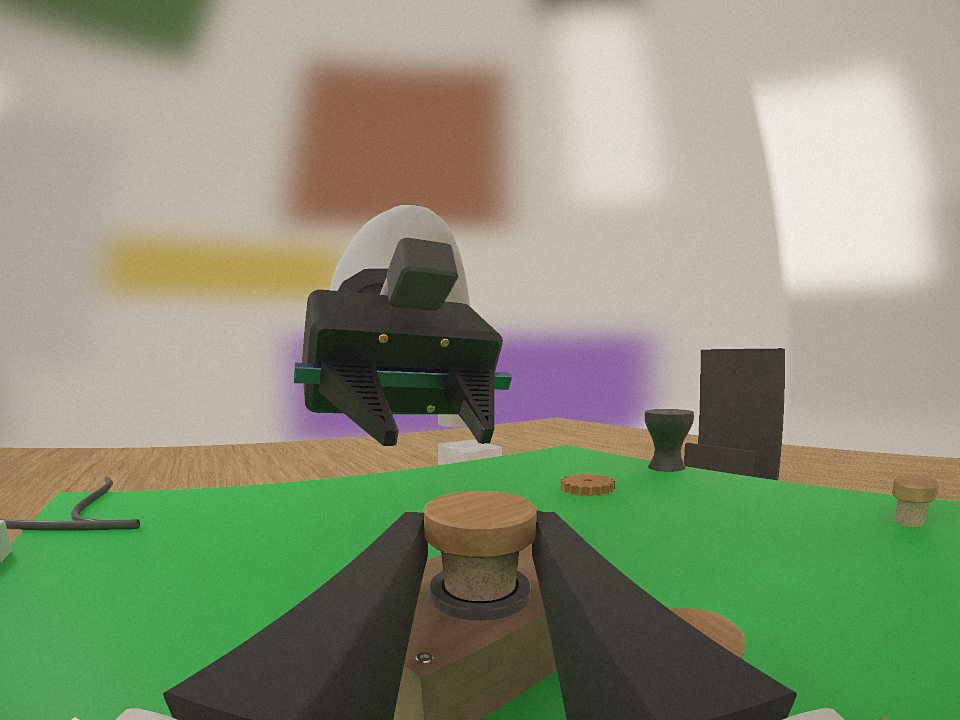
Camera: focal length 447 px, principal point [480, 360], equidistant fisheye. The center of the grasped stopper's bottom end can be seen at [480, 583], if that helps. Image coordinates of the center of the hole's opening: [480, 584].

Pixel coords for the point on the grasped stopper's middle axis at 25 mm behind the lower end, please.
[480, 518]

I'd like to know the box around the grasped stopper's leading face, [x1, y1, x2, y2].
[444, 568, 515, 601]

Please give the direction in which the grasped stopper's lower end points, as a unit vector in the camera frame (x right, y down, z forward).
[0.00, 1.00, 0.00]

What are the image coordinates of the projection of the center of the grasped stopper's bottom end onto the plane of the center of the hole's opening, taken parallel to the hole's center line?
[480, 584]

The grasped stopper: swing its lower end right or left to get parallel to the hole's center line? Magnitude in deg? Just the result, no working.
0°
